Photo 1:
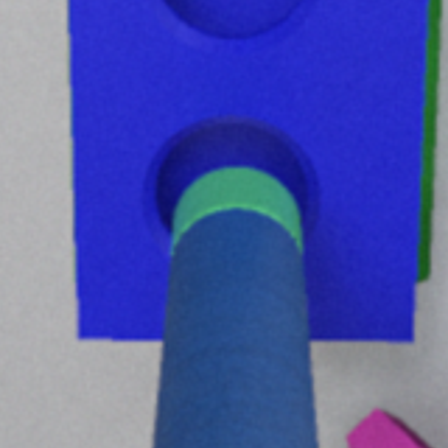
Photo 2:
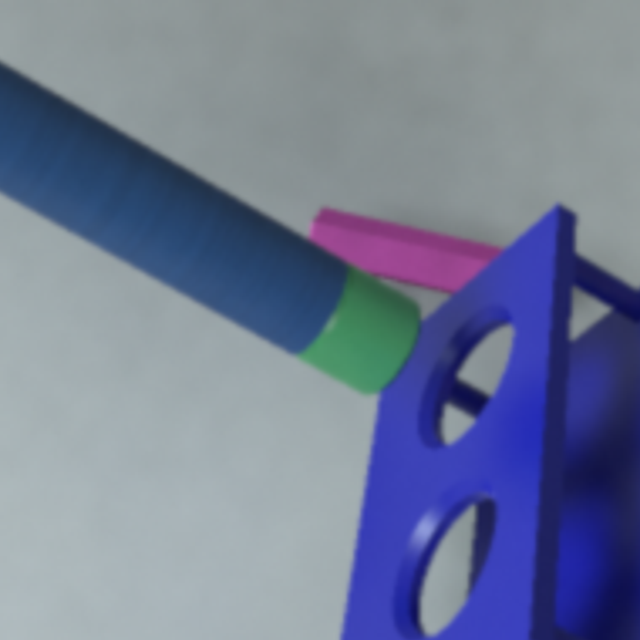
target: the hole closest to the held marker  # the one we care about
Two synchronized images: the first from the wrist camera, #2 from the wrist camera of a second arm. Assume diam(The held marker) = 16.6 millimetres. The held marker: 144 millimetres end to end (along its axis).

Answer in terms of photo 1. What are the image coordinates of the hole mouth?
(231, 199)
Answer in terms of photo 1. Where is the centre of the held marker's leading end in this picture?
(236, 223)
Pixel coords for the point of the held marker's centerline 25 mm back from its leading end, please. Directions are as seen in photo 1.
(236, 307)
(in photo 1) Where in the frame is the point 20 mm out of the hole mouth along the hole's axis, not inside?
(230, 259)
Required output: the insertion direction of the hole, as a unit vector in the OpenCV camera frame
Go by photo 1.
[0.00, -0.30, 0.95]
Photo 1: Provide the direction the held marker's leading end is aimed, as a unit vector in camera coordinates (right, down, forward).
[0.00, -0.30, 0.95]
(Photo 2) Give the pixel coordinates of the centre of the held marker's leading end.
(394, 350)
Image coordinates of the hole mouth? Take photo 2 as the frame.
(464, 375)
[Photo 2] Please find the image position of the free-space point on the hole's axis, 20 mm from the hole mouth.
(359, 316)
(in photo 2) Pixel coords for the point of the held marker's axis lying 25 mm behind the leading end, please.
(258, 273)
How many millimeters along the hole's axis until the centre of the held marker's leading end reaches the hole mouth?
12.6 mm
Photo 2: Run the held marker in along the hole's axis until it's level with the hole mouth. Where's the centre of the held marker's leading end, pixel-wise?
(460, 387)
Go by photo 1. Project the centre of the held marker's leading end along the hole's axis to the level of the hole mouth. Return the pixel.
(236, 187)
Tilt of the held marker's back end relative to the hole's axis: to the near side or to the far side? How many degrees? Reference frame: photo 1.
0°
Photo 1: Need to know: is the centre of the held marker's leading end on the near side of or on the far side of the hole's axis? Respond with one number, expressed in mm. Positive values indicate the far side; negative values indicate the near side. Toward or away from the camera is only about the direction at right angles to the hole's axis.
-1.8
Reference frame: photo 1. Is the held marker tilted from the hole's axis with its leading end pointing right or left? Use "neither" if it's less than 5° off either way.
neither
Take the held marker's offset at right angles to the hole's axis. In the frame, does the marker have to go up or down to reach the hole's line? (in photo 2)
It has to go up in the frame.
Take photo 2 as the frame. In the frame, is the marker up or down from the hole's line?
It's down from the line in the frame.
